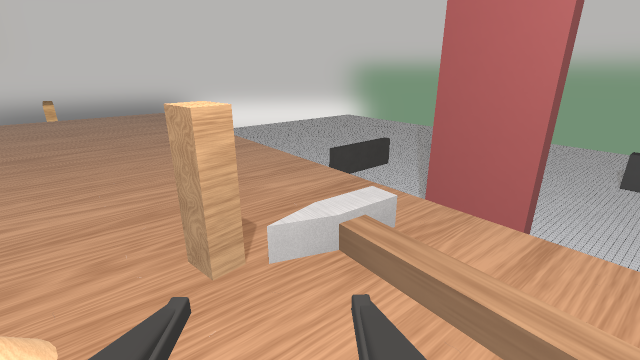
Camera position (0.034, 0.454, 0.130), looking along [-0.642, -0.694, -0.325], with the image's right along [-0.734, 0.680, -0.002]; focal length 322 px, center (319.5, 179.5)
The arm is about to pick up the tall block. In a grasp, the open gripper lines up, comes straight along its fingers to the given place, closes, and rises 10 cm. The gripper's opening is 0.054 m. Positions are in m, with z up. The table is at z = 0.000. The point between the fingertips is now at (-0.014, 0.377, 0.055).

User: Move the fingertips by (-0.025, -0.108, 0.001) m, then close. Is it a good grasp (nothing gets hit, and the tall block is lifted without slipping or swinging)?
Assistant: No.

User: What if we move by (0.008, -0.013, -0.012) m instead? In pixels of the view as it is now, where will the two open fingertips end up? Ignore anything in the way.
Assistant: (160, 324) and (309, 321)

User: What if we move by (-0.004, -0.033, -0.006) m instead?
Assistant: (169, 273) and (298, 271)

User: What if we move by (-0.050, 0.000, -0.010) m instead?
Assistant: (304, 270) and (424, 268)
